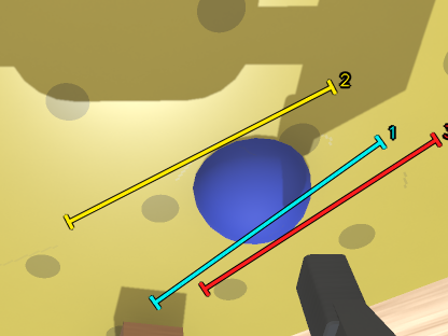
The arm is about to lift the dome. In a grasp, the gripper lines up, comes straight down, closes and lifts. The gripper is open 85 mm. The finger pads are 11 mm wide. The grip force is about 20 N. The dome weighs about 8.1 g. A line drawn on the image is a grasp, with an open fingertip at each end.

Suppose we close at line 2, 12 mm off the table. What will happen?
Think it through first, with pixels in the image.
Open fingertips: (68, 221) and (331, 87)
Way in: clear.
Between the pads: nothing. They close 9 mm to the side of it.
Answer: The fingers miss it, and close on air.
